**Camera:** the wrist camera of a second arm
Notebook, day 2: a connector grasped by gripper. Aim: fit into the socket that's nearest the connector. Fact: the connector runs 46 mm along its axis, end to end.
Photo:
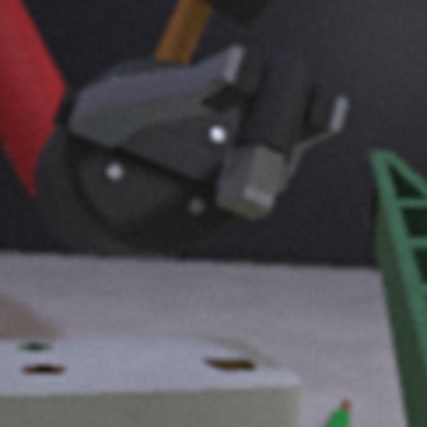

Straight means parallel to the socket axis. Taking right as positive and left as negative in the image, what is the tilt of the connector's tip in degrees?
-13°

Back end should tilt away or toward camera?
toward
